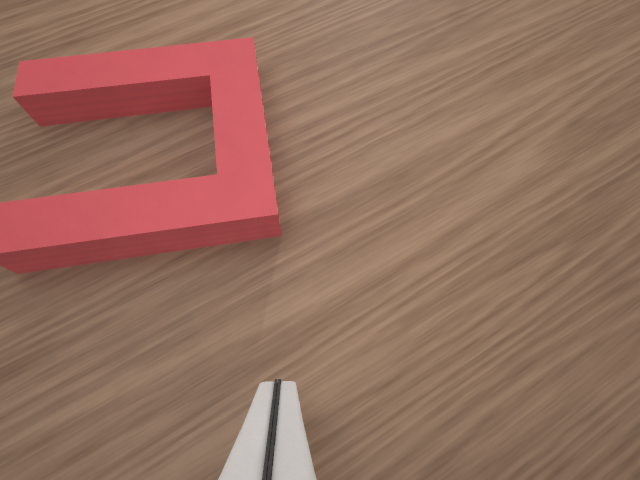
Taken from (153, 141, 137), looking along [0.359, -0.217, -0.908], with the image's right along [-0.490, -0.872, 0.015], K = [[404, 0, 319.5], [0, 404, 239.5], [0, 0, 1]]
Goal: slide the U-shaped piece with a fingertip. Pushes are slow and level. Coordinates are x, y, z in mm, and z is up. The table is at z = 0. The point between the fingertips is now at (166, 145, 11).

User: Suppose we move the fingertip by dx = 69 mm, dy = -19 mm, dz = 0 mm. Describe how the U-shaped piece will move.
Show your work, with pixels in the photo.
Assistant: The push goes from (278, 392) to (240, 187).
In the photo, it goes mostly up.
The center of mass is at (165, 142). Projected to the push's height, it's at (163, 138).
The push's line passes right of the center of mass.
Pushing up, right of the center of mass, turns it counterclockwise.
Answer: It slides, and turns counterclockwise by about 10° (seen from above).

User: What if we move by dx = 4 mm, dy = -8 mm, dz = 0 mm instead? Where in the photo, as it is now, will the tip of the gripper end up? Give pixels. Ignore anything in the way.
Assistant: (296, 366)
